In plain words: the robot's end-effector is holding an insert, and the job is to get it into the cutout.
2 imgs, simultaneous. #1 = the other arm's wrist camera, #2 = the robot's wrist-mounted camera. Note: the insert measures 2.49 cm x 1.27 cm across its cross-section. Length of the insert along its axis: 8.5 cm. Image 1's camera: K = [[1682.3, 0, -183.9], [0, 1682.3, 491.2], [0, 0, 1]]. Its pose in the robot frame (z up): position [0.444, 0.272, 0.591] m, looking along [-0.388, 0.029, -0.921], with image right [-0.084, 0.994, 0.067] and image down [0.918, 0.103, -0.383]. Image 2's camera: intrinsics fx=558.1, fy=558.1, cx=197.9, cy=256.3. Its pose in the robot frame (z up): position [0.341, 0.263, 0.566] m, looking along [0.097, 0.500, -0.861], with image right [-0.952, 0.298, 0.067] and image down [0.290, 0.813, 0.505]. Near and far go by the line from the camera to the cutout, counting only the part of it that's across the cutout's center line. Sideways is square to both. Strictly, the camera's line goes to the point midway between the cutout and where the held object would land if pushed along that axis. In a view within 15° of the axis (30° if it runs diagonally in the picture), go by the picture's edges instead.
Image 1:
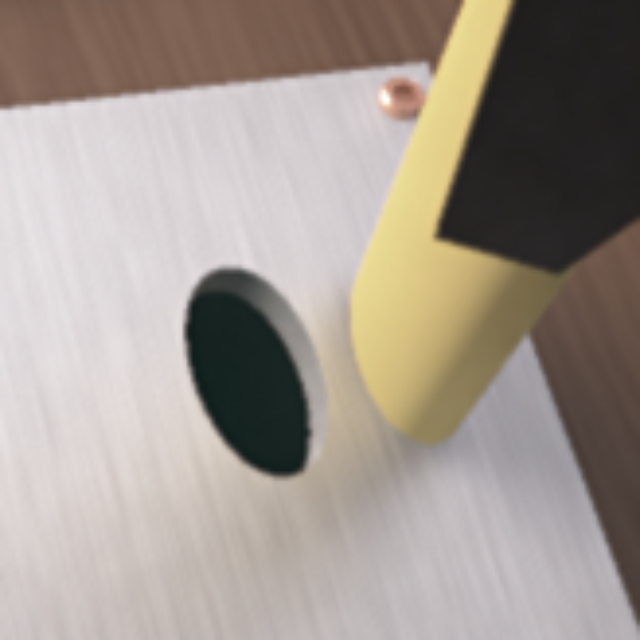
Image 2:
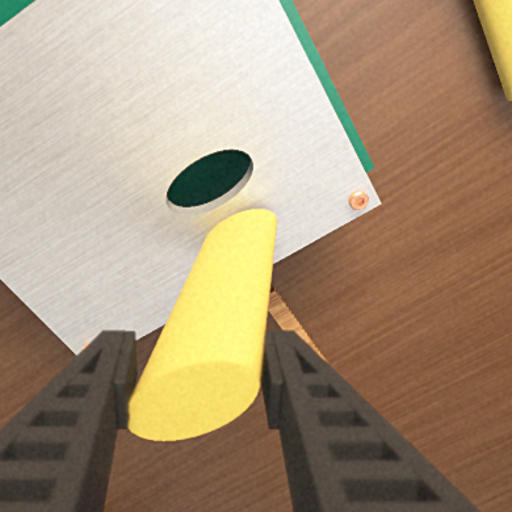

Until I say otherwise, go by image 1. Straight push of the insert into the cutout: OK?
No. Swing the insert's rear end 5° to the right and 15° further from the camera, pivoting on its tip. Move the insert 13 mm to the left and 13 mm nearer to the camera. Then guide it straight in.
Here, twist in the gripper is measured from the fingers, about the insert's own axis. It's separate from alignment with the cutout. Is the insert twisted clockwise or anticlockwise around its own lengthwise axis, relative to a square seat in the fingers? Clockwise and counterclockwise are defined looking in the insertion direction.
Anticlockwise
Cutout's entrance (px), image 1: [255, 369]
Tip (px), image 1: [409, 345]
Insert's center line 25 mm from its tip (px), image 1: [450, 270]
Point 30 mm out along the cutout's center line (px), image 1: [344, 238]
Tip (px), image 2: [239, 234]
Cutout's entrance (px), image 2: [209, 183]
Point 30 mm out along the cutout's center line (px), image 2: [219, 231]
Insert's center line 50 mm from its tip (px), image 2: [217, 307]
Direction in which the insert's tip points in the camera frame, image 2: [0.16, -0.36, 0.92]
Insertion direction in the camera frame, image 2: [-0.07, -0.50, 0.86]
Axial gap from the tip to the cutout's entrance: 3 mm
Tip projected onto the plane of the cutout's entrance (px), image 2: [238, 230]
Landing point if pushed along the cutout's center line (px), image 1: [401, 355]
